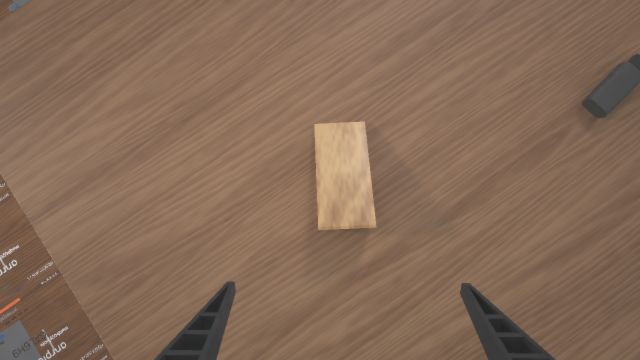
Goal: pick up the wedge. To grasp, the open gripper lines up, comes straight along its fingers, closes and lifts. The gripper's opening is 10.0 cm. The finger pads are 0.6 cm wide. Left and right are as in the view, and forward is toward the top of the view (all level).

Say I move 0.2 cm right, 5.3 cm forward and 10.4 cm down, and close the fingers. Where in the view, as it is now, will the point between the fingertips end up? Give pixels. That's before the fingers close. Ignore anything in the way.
[341, 185]

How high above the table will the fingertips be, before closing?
0.6 cm

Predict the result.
It's held firmly, and lifts cleanly.

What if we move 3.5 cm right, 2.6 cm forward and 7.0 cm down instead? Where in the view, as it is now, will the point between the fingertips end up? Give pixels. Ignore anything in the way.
[394, 224]

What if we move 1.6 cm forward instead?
[348, 250]

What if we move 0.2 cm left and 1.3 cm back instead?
[342, 317]

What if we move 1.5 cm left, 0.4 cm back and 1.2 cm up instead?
[313, 302]

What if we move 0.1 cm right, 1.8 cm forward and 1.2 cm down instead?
[347, 243]

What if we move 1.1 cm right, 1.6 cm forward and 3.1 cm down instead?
[363, 244]

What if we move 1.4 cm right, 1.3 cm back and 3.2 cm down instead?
[370, 299]
